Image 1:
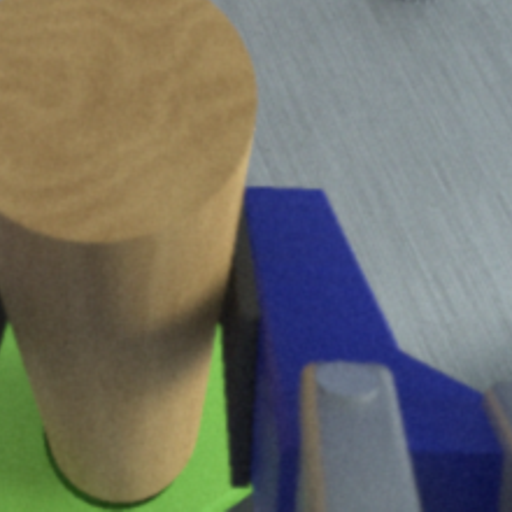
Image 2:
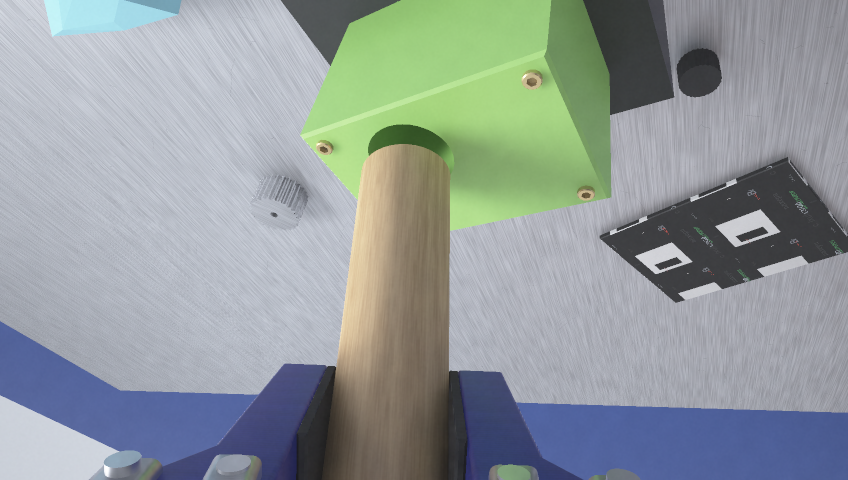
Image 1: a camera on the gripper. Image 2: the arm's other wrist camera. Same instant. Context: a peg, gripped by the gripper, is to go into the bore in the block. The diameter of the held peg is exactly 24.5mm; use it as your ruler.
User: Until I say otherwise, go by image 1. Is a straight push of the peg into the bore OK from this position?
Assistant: No. Swing the peg's rear end 8.4° right, pivoting on its tip. Then push it straight in.
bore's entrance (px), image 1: (117,427)
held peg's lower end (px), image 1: (123,418)
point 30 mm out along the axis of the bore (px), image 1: (144,382)
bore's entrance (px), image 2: (410,158)
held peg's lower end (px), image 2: (405,176)
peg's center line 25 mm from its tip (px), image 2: (401,250)
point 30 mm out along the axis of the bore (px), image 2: (388,241)
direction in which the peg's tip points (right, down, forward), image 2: [0.03, -0.81, 0.58]
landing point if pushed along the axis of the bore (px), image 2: (410,158)
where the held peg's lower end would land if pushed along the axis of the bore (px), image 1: (117,427)
